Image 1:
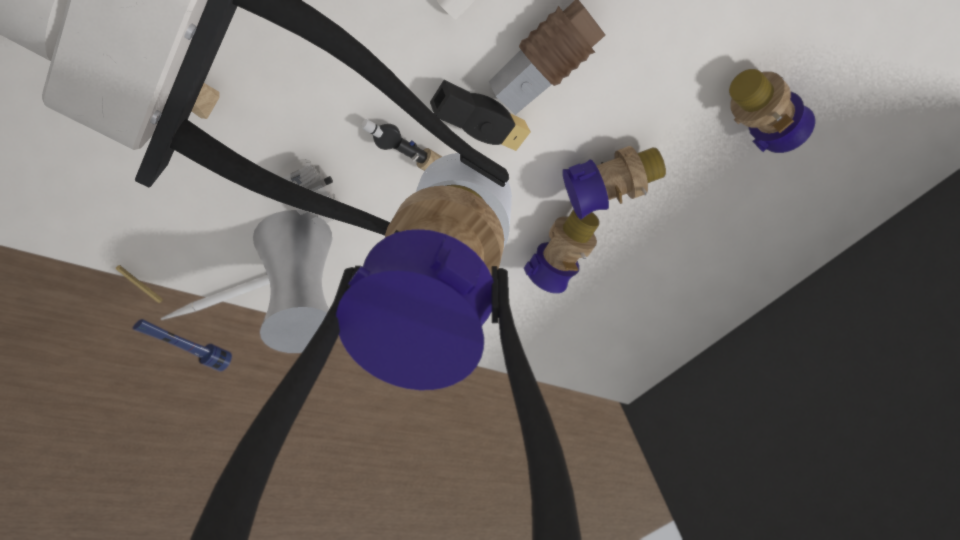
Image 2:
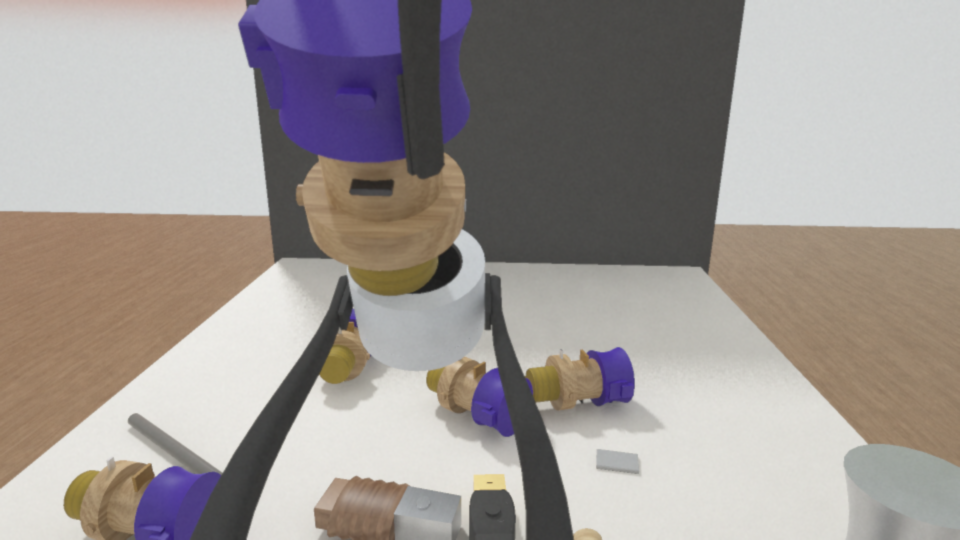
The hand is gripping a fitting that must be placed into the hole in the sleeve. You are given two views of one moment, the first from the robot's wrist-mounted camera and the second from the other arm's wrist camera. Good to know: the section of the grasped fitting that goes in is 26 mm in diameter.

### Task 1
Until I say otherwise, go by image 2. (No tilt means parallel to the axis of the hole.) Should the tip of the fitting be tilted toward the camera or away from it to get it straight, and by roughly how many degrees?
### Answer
Toward the camera, 4°
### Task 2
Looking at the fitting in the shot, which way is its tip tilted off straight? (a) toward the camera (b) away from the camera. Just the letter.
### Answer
b
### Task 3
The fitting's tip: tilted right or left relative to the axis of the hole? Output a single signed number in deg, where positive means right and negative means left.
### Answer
-1
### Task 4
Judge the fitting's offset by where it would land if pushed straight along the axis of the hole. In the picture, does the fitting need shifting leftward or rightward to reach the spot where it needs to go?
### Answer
It needs shifting rightward.
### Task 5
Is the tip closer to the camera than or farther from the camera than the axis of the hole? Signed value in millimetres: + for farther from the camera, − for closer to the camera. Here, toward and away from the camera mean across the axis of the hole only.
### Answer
-3
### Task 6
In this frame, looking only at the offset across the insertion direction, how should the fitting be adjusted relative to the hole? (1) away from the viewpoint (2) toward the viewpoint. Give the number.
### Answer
1
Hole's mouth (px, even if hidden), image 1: (457, 227)
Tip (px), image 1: (457, 213)
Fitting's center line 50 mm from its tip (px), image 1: (428, 285)
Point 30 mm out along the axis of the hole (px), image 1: (448, 269)
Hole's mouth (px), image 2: (416, 261)
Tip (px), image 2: (393, 264)
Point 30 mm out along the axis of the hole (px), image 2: (408, 177)
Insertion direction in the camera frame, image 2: [0.00, 0.74, 0.67]
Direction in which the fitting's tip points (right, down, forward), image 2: [-0.03, 0.69, 0.72]
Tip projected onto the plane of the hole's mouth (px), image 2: (394, 270)
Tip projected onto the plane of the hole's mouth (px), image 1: (458, 210)
